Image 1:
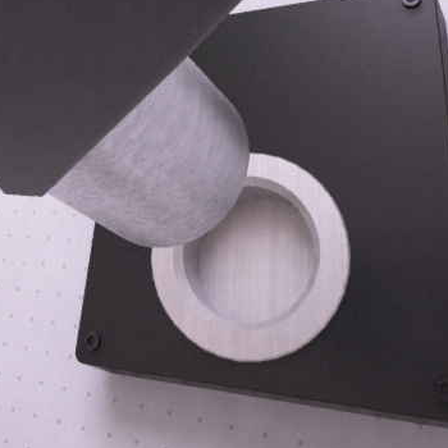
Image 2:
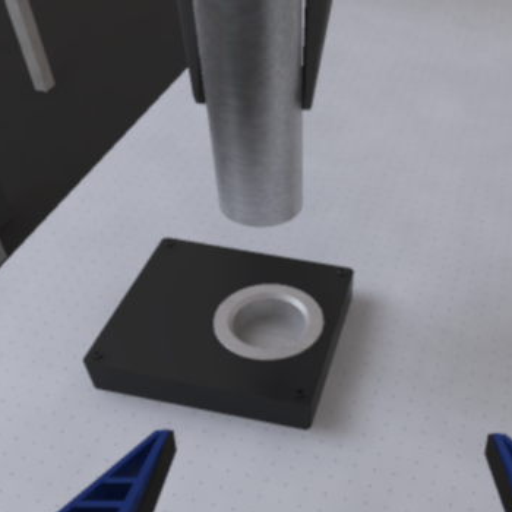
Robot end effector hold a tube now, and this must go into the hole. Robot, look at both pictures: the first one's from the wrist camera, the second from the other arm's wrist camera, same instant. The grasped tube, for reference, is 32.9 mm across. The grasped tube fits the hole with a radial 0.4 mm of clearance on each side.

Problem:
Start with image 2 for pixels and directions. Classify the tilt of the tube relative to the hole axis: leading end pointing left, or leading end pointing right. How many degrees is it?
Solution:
0°
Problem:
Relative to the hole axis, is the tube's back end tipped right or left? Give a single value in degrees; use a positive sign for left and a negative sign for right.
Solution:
0
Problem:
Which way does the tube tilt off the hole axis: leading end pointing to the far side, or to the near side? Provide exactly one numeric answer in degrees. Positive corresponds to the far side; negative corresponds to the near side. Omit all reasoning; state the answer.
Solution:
0
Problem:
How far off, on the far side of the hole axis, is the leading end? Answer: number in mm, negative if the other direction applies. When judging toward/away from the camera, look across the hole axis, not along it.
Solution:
6.2
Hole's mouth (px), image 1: (241, 248)
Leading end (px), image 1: (165, 160)
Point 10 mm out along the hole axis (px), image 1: (226, 237)
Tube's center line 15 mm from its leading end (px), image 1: (127, 129)
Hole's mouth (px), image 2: (268, 319)
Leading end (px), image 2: (261, 202)
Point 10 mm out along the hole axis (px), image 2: (267, 302)
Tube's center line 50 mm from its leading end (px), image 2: (251, 62)
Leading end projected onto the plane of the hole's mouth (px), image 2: (269, 310)
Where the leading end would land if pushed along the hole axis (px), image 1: (265, 243)
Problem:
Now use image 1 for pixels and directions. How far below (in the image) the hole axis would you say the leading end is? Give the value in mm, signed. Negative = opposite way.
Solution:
-0.2
